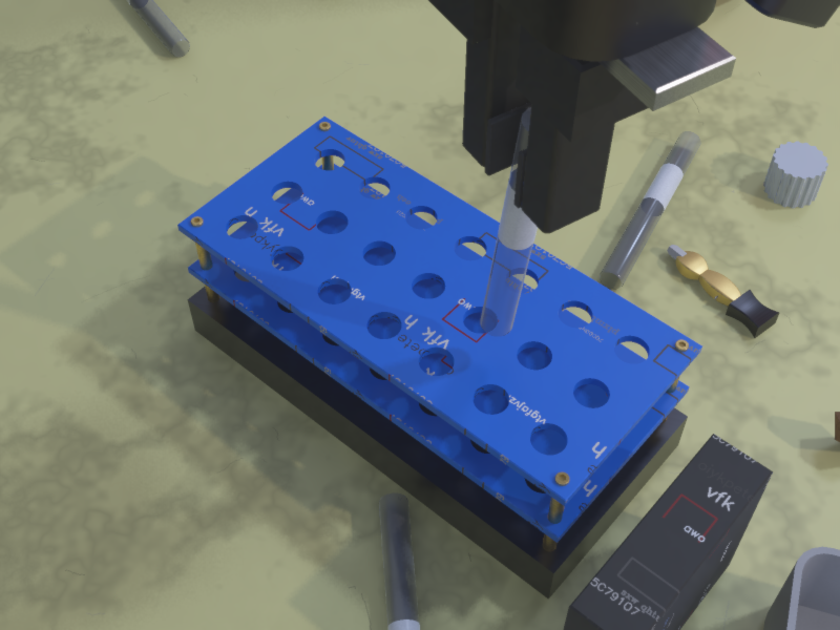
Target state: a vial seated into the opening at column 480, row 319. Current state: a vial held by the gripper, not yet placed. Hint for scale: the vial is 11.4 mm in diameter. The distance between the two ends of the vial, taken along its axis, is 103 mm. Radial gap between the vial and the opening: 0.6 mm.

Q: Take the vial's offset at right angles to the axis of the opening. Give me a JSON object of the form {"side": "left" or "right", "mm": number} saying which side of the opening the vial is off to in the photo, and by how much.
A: {"side": "right", "mm": 5.7}
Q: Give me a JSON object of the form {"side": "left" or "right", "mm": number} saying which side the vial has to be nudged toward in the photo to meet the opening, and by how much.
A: {"side": "left", "mm": 5.7}
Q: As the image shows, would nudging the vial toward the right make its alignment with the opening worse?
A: Yes
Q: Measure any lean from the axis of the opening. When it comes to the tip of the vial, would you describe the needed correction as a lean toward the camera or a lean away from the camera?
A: Toward
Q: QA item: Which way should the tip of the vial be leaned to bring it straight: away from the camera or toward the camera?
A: The tip should be leaned 5° toward the camera.
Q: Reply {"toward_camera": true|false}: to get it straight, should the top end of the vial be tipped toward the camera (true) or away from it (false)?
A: {"toward_camera": false}
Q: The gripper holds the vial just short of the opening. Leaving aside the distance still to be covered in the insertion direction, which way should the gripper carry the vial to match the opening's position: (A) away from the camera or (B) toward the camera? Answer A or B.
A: A
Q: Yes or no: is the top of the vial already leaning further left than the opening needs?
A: no
